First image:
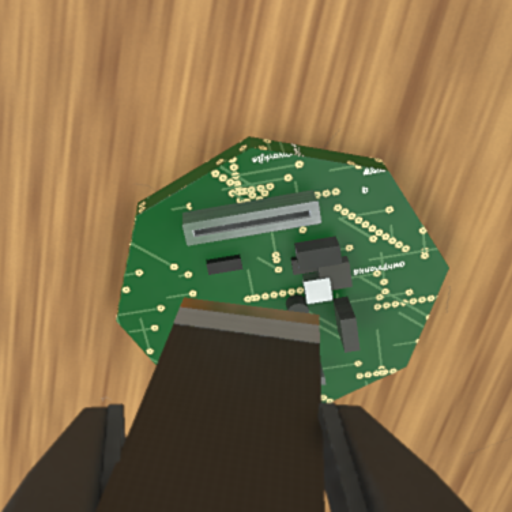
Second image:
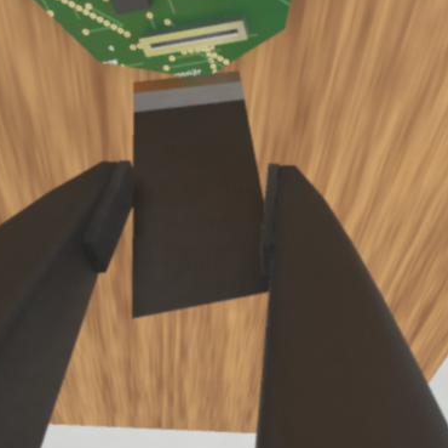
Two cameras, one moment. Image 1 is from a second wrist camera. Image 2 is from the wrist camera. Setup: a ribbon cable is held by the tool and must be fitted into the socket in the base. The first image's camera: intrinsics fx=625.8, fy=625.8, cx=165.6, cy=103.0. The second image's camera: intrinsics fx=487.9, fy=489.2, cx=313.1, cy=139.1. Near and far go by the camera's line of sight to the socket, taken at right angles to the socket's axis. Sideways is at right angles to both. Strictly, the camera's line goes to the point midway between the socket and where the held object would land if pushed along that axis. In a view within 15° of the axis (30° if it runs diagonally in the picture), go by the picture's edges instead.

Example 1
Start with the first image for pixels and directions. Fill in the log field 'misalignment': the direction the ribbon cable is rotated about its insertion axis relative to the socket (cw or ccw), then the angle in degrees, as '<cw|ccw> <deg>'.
cw 12
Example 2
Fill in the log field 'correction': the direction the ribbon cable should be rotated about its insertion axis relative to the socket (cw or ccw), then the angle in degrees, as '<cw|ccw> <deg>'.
ccw 12
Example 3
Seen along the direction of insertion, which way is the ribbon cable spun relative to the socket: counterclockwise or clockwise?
It's spun clockwise.
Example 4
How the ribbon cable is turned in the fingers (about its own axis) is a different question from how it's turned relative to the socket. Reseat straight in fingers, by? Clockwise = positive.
-2°
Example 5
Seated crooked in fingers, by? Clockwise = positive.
+2°
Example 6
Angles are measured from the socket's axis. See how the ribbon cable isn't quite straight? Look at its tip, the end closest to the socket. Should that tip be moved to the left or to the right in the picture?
Left
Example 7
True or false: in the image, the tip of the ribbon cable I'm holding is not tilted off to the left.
True
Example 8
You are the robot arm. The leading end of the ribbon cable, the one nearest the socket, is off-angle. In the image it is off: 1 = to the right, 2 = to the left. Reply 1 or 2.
1
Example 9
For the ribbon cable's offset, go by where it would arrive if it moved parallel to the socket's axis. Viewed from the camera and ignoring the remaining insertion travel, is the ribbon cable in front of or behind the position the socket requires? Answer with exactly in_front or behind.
behind
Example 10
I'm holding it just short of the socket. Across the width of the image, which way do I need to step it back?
To the right.
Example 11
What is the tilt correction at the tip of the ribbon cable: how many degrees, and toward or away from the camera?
15° toward the camera
